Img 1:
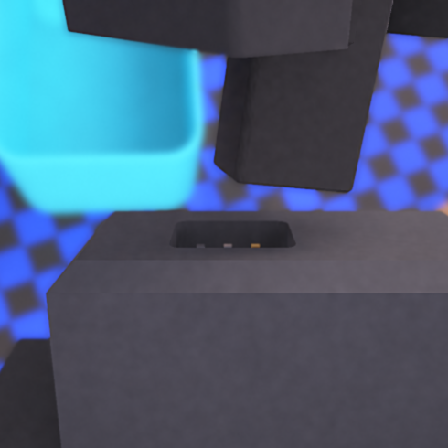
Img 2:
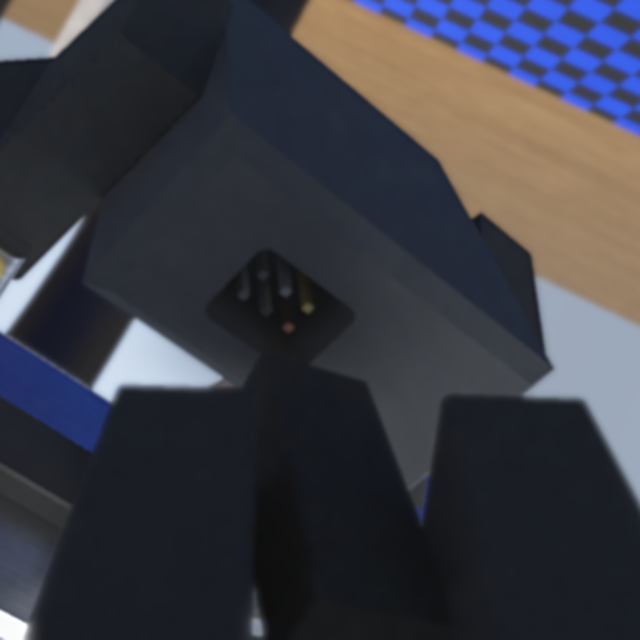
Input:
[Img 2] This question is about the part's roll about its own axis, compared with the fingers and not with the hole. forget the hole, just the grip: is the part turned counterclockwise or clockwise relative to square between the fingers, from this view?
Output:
clockwise
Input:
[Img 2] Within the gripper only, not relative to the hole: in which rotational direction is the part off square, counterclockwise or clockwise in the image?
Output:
Clockwise
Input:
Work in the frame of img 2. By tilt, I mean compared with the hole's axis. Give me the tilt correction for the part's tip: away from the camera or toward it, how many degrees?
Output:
Away from the camera, 6°
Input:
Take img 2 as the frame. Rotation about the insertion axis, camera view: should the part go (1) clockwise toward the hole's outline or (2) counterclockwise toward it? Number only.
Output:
1
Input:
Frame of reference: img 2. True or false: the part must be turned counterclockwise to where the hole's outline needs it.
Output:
False
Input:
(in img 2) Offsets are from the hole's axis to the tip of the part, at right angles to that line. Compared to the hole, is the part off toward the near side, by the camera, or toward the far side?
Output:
Toward the far side, 5 mm.
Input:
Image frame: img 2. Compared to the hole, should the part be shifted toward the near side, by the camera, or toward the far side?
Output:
Toward the near side, 5 mm.
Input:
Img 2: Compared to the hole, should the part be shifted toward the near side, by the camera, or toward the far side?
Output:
Toward the near side, 5 mm.
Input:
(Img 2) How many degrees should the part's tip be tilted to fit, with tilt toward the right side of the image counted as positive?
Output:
6°
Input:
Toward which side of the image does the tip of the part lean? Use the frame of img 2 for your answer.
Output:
Left
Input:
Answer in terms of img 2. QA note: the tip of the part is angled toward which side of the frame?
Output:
Left
